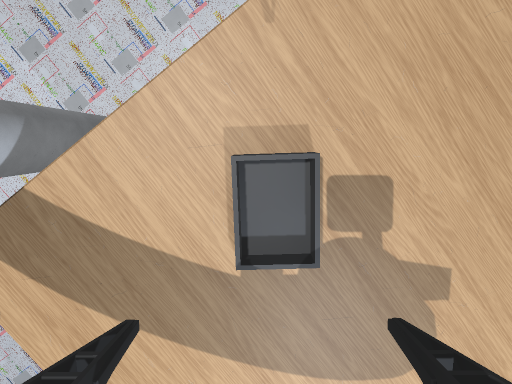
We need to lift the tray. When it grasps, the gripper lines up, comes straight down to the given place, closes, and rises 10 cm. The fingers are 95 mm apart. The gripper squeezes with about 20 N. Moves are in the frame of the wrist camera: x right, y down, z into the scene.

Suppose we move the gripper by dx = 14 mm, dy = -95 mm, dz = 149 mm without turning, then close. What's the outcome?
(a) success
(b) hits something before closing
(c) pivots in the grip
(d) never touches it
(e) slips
d

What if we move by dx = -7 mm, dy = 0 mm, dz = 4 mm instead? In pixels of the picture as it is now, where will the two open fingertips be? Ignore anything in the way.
(125, 320) and (363, 318)

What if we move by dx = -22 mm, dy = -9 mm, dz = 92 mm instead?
(156, 254) and (298, 253)

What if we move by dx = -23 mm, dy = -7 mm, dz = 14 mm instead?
(97, 294) and (318, 292)

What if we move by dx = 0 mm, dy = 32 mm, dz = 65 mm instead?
(179, 334) and (342, 333)

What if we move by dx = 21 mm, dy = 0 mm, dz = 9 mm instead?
(199, 315) and (430, 314)

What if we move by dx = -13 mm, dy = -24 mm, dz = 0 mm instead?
(105, 262) and (352, 260)
